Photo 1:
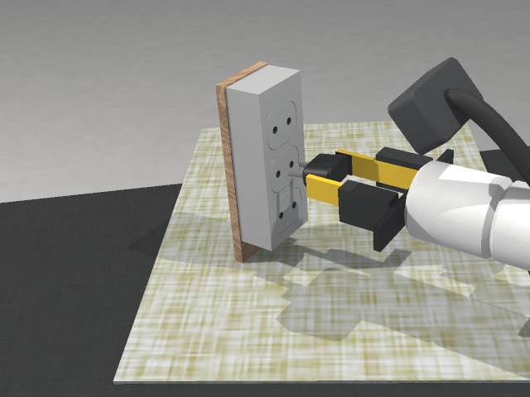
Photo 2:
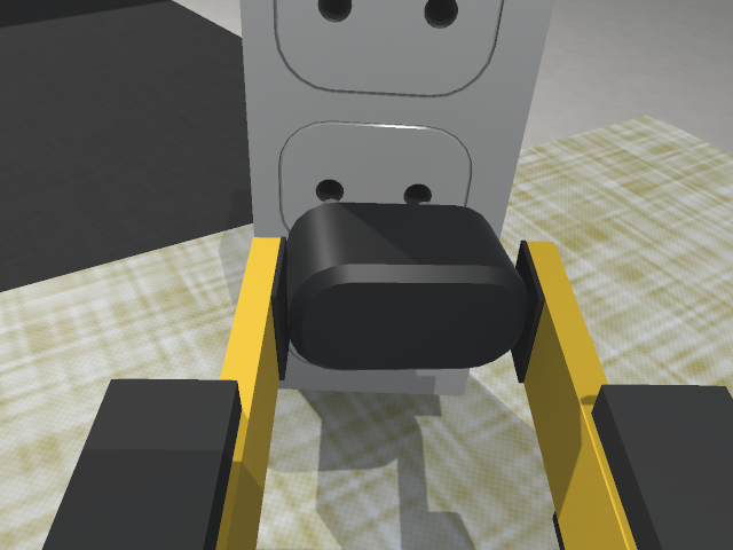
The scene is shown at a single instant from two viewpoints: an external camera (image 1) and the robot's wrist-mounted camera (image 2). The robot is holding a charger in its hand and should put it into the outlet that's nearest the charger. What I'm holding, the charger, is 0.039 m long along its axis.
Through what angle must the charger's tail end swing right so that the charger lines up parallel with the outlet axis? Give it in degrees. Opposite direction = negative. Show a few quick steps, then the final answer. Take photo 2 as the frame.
Tip at (377, 208)
30 mm back along its center line: (403, 293)
If it were straight, that would be at (380, 307)
The difference has a component of 23.0 px right
At about 6.07 px/mm, that's 23.0 / 6.07 = 3.8 mm
Its tail end leans asin(3.8 / 30) = 7° that way, so its tip points left
=> -7

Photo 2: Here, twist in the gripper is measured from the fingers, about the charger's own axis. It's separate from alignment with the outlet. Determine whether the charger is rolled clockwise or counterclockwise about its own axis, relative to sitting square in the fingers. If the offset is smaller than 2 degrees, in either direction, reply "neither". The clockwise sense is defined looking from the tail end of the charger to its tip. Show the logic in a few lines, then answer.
Across its tip, its midline runs from (320, 207) to (433, 210)
Square in the fingers, that would run from (320, 211) to (433, 206)
So it's rolled about 4° clockwise
=> Clockwise

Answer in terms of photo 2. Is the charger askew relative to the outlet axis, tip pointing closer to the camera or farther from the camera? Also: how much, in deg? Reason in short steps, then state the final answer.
If it were straight, the charger would be seen about 33° from end-on
It's seen about 29° from end-on
Its tail end leans 33 - 29 = 4° closer to the camera, so its tip points farther from the camera
=> Farther, 4 degrees

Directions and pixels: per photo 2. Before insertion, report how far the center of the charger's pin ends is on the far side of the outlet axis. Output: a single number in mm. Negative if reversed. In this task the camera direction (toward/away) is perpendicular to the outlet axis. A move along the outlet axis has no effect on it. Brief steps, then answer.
Photo 2: tip at (377, 208), outlet at (373, 193)
Photo 1: tip at (294, 169), outlet at (285, 169)
Let g be the gap along the axis, d the offset away from photo 2's camera, and s the offset to the right in photo 2
s ≈ 0.7 mm
In photo 2 it looks 3.0 mm out along the axis: 0.52 g + 0.85 d = 3.0
In photo 1 it looks 7.6 mm out along the axis: 0.85 g + 0.32 d + 0.42 s = 7.6
Solving: g = 9.4 mm, d = -2.2 mm
=> -2.2

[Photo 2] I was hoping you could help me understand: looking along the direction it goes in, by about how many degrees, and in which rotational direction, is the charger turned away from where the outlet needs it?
2° clockwise
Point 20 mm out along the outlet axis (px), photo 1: (305, 174)
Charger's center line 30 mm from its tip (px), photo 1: (328, 171)
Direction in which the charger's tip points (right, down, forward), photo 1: [-0.86, -0.10, 0.50]
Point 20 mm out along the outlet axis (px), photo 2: (374, 248)
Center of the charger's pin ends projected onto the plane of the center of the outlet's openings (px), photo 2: (377, 184)
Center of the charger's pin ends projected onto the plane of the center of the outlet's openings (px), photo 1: (285, 166)

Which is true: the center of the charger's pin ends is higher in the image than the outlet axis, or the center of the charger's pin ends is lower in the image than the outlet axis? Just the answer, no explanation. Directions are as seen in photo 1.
Higher

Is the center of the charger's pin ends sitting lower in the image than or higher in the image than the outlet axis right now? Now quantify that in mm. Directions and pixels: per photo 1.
Higher, 2.2 mm

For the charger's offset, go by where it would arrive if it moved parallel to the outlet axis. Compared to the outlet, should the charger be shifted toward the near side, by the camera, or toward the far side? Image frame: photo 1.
Toward the far side, 0.8 mm.

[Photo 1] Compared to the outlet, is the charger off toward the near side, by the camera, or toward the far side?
Toward the near side, 0.8 mm.
